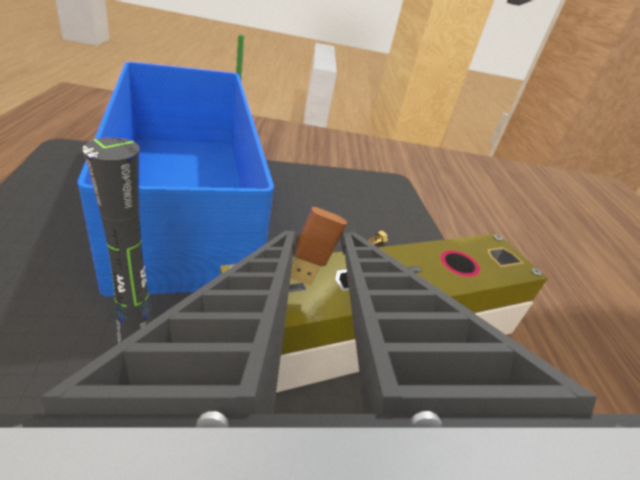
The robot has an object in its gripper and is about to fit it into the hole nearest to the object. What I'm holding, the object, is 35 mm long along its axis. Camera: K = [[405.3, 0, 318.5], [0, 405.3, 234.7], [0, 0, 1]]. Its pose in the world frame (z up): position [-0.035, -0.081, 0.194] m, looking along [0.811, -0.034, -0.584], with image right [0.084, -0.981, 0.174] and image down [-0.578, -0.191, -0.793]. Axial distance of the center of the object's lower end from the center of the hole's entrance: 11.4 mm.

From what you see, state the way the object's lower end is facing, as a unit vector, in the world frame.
[-0.23, 0.22, -0.95]
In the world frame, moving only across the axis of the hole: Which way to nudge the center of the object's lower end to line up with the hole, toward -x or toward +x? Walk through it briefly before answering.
Move to the right ≈ -2.2 mm, along [0.00, -1.00, 0.00]
Move further from the camera ≈ 5.3 mm, along [1.00, 0.00, 0.00]
x: -2.2 × 0.0 + 5.3 × 1.0 = 5.3 mm
Answer: +x
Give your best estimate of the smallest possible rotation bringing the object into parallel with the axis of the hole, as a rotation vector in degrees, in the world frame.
[-13, -13, 0]
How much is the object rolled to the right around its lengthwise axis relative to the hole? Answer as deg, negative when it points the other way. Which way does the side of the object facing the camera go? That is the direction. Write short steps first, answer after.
Across its lower end, its midline runs from (287, 275) to (310, 283)
Matched to the hole, that would run from (288, 277) to (309, 280)
So it's rolled about 21° to the left
Answer: -21
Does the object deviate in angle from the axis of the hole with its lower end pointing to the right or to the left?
left
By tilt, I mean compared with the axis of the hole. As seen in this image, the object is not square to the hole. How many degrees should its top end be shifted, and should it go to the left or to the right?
13 degrees, to the left
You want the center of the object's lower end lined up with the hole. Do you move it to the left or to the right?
left
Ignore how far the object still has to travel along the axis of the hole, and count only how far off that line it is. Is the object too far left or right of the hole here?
right
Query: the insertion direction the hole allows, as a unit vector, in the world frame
[0.00, 0.00, -1.00]
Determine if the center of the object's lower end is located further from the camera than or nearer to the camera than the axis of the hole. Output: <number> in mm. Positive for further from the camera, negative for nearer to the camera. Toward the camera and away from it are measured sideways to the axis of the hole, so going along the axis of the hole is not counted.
-5.3
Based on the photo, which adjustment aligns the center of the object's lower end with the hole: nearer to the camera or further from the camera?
further
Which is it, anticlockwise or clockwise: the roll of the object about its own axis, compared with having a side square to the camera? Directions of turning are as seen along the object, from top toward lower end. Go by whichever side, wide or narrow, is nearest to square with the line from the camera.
anticlockwise
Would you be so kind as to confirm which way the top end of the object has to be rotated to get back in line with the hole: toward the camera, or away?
Toward
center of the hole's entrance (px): (292, 287)
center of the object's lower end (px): (299, 279)
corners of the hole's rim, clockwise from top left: (279, 286), (302, 282), (306, 289), (282, 293)
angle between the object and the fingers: 87°
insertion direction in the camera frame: [-0.17, 0.79, 0.58]
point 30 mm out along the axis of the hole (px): (301, 240)
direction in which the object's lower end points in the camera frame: [-0.40, 0.84, 0.36]
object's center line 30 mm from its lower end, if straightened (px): (309, 228)
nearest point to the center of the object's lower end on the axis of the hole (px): (296, 271)
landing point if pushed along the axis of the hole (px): (295, 296)
